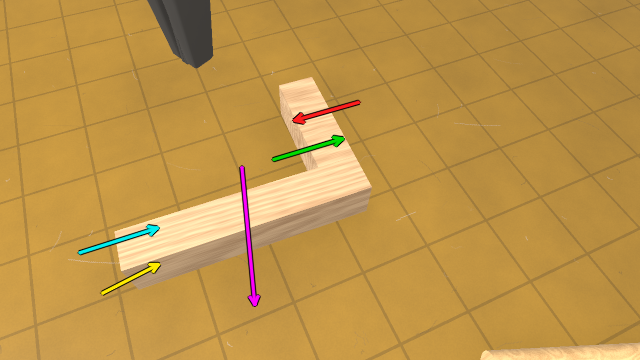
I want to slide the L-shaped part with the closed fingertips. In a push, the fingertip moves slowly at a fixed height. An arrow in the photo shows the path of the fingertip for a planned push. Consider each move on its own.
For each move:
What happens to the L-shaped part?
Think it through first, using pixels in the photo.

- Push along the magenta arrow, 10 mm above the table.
Center of mass: (274, 187)
Path: (241, 167) to (254, 304)
Looking along the push, its line passes 18 mm right of the center of mass.
Pushing on the right turns it counterclockwise.
Answer: It slides, and turns counterclockwise by about 30° (seen from above).

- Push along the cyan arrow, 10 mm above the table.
Center of mass: (274, 187)
Path: (79, 252) to (157, 228)
The line of the push goes through the center of mass.
That leaves almost no lever to turn it.
Answer: It slides along with almost no turn.
